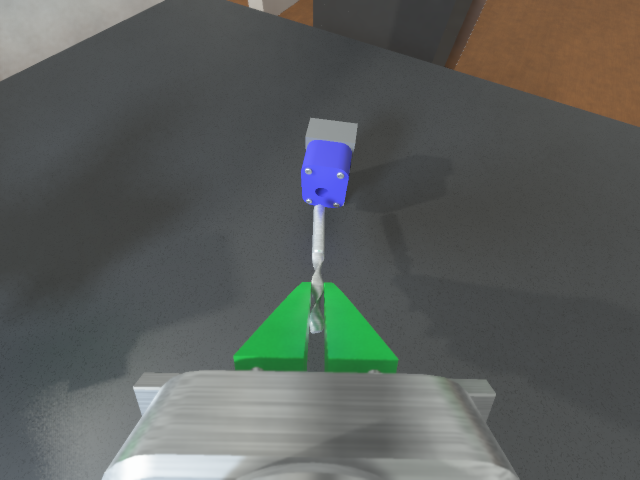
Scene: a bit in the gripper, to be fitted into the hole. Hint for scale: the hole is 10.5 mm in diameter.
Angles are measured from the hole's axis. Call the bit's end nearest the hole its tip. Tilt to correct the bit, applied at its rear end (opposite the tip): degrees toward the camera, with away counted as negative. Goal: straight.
-7°
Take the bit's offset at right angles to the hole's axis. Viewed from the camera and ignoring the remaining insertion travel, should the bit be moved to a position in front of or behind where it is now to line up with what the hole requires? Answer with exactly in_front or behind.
in_front
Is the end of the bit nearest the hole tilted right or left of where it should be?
left
